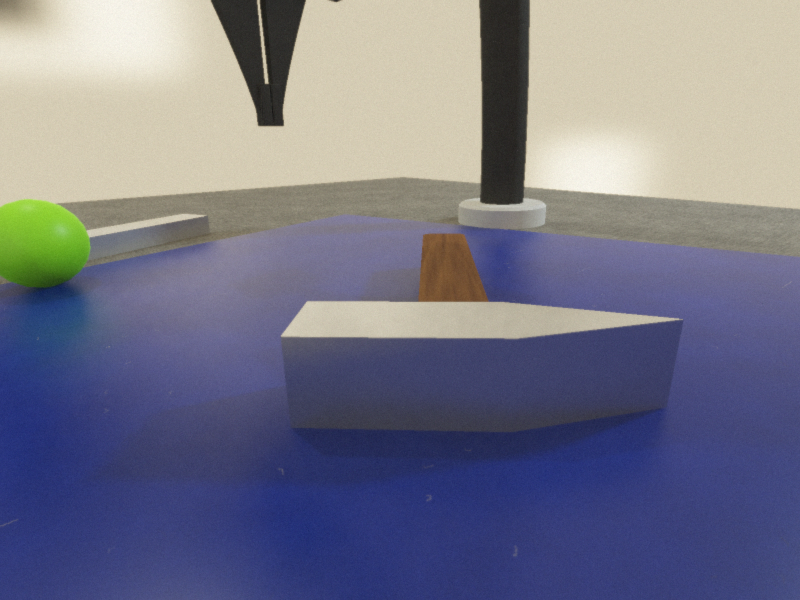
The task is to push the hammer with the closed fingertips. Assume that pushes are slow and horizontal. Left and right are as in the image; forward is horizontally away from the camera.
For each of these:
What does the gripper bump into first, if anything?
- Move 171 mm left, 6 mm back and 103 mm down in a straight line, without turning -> The ball
